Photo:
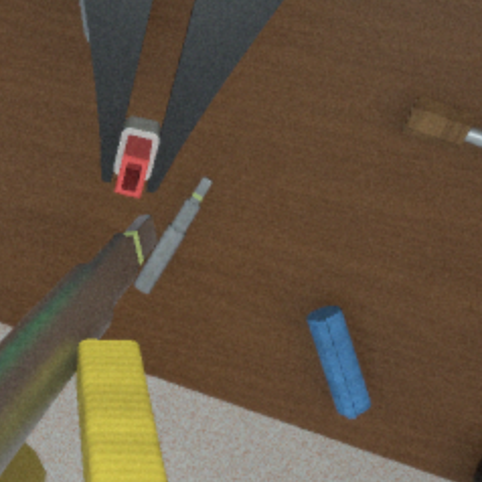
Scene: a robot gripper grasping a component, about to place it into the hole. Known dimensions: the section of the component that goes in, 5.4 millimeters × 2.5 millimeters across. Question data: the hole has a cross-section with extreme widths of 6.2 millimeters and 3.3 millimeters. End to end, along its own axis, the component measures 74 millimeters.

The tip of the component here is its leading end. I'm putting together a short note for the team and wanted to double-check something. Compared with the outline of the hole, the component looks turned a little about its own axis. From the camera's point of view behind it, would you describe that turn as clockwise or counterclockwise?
Counterclockwise
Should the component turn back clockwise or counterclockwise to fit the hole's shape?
clockwise
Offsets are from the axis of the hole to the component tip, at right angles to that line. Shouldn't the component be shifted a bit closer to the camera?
No
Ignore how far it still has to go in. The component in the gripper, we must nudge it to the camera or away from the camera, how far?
Away from the camera, 1.3 mm.
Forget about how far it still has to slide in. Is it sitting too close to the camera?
Yes
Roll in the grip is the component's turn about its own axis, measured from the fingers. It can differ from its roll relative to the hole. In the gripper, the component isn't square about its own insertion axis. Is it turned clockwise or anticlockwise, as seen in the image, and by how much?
anticlockwise, 18°
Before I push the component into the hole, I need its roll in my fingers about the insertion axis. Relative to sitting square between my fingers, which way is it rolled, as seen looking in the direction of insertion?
Counterclockwise
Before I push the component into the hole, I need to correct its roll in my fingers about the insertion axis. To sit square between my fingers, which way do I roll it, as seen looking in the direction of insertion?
Clockwise
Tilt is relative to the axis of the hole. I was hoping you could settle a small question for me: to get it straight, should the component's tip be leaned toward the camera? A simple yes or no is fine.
Yes
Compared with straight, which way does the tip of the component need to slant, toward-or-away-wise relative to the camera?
Toward the camera
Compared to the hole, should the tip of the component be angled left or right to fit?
Left.
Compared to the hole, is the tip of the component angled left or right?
Right.
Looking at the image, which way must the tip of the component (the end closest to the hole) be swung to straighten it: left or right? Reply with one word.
left
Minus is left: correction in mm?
-4.9 mm
